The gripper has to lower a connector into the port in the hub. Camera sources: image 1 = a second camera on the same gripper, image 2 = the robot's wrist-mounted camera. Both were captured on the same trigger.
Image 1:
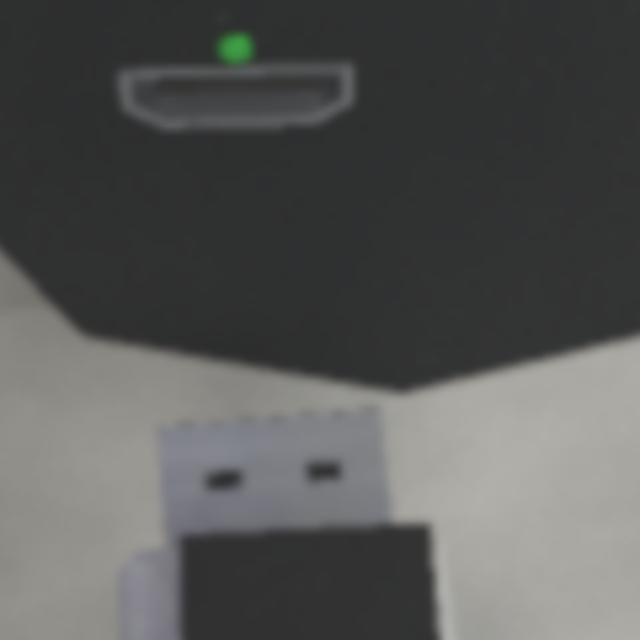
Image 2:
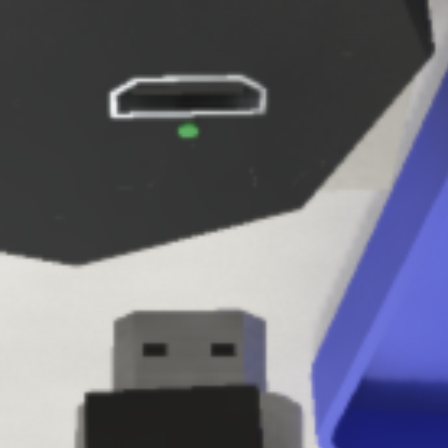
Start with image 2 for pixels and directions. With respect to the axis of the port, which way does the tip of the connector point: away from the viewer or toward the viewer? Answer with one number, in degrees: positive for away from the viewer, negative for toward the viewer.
0

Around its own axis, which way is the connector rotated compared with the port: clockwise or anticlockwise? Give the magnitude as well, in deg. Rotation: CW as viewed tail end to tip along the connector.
1° anticlockwise

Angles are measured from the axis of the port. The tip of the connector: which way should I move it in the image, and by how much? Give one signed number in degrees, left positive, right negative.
3°

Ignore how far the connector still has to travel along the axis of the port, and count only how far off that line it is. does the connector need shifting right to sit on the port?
yes

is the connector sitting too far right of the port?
no

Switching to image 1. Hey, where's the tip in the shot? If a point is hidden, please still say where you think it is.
[269, 433]

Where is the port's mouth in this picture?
[237, 96]

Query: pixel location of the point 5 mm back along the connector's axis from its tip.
[276, 502]

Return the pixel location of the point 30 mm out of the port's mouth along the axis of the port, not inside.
[253, 489]

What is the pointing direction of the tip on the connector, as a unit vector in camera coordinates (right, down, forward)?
[-0.11, -0.91, 0.40]

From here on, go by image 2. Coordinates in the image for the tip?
[189, 320]

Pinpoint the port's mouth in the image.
[188, 96]

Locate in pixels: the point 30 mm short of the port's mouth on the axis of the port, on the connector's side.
[204, 364]

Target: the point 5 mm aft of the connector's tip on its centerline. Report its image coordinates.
[189, 369]

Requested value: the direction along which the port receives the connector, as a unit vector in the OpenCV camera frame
[-0.06, -0.91, 0.41]

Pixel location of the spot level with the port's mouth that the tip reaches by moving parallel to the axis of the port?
[176, 92]

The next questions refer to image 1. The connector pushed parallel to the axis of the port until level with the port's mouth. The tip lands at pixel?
[254, 102]

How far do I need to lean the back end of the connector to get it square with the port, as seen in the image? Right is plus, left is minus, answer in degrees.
-3°
